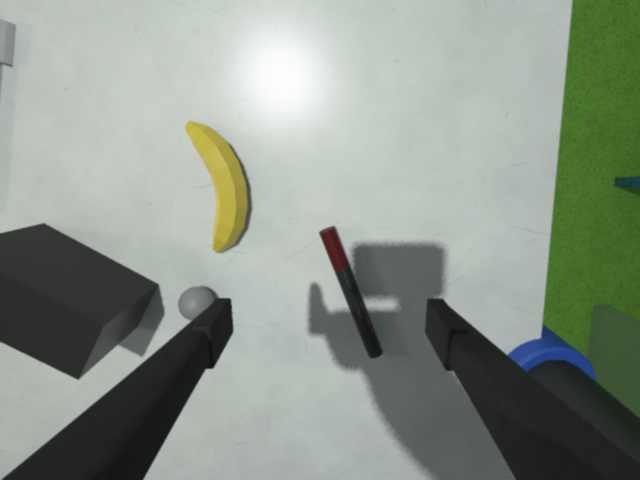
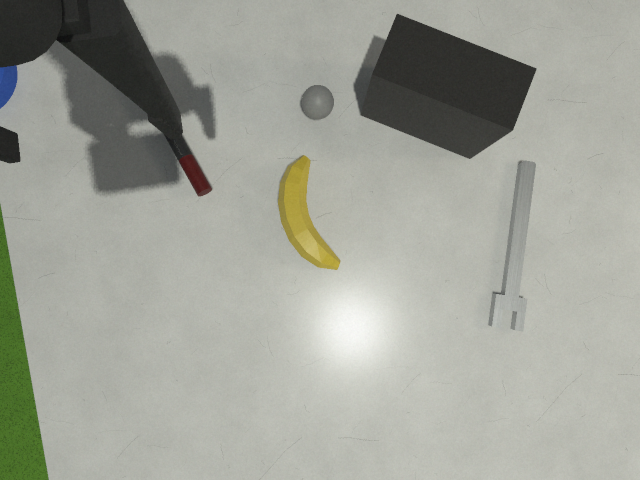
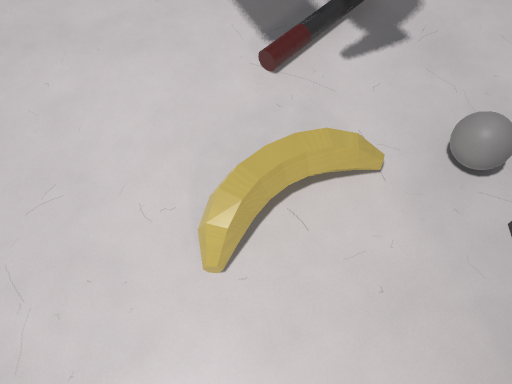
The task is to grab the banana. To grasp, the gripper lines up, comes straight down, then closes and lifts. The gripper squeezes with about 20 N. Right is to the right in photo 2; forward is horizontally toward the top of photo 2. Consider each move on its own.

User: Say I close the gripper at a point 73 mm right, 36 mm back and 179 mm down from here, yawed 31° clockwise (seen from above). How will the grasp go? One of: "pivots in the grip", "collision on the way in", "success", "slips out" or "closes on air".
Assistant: collision on the way in

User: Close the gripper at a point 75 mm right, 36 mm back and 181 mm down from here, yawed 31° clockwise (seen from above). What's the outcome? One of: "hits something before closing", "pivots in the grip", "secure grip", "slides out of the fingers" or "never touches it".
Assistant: hits something before closing

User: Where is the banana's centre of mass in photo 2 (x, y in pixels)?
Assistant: (301, 216)
